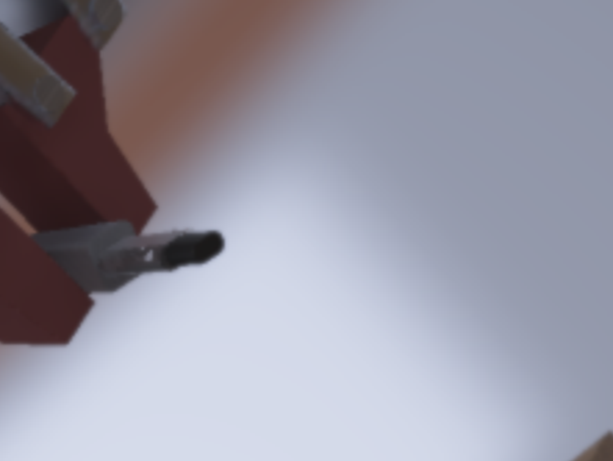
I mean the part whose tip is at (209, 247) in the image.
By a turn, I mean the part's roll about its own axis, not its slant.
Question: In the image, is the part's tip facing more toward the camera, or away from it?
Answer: toward

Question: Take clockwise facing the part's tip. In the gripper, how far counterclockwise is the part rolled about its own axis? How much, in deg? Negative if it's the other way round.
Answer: -23
